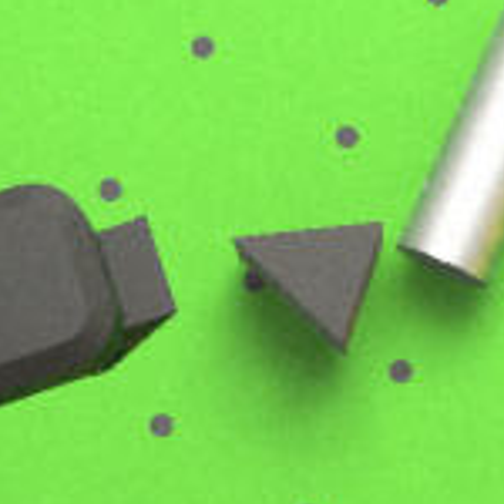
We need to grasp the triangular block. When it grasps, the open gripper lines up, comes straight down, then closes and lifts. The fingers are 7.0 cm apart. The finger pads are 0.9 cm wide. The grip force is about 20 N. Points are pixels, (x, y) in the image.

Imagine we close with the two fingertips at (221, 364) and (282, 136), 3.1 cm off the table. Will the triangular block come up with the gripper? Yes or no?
Yes
